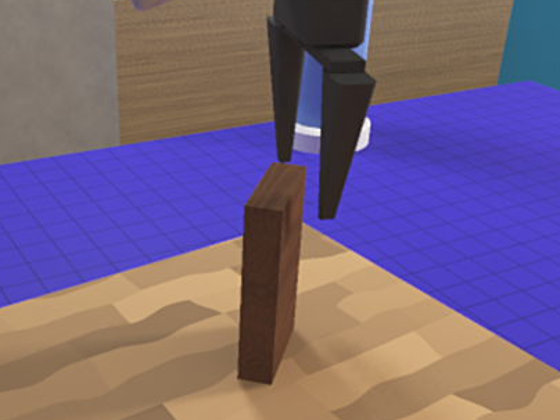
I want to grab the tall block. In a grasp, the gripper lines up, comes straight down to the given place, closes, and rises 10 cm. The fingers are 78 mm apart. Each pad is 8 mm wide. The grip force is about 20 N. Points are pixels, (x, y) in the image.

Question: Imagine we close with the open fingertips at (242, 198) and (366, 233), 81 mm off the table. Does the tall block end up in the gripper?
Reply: Yes.
